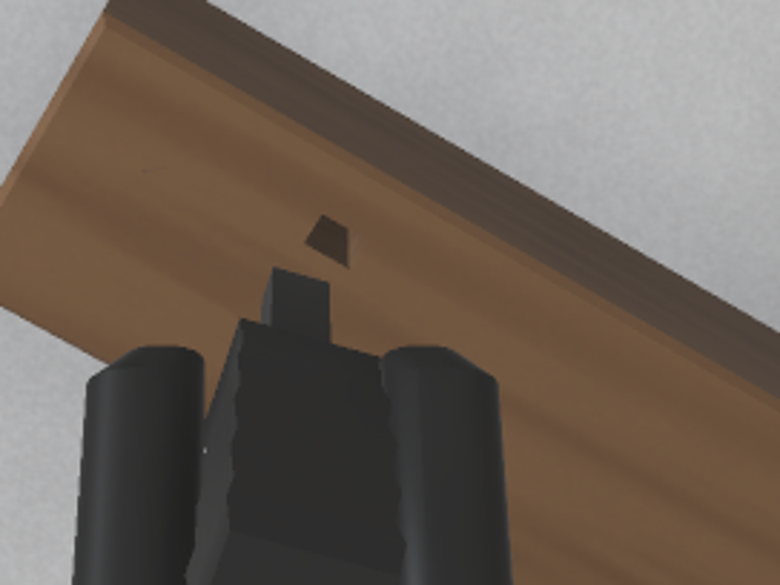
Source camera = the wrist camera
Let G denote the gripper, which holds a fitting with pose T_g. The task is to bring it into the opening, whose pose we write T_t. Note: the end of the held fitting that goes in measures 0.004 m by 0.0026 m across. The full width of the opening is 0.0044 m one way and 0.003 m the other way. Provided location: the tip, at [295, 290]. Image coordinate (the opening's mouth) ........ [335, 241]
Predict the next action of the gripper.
Swing the fitting's back end 4° nearer to the camera, pivoting on its tip. Twist it 13° clockwise, as seen from its back end. Shift the fitting 3 mm to the right and 6 mm further from the camera. Then slide it straight in.

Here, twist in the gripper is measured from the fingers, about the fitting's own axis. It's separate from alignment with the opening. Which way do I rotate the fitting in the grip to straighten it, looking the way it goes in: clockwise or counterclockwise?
counterclockwise

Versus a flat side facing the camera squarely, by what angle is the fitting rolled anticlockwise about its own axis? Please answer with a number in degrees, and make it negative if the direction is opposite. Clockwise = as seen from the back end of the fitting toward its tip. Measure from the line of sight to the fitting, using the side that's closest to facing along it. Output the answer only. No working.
-17
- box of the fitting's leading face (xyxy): [262, 265, 329, 314]
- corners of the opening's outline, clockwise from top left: [322, 214], [368, 240], [349, 269], [303, 243]
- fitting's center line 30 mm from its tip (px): [292, 548]
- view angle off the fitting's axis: 27°
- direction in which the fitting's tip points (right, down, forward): [0.01, -0.33, 0.94]
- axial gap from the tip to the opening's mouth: 24 mm
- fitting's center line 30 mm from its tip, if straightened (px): [280, 513]
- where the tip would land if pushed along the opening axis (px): [303, 177]
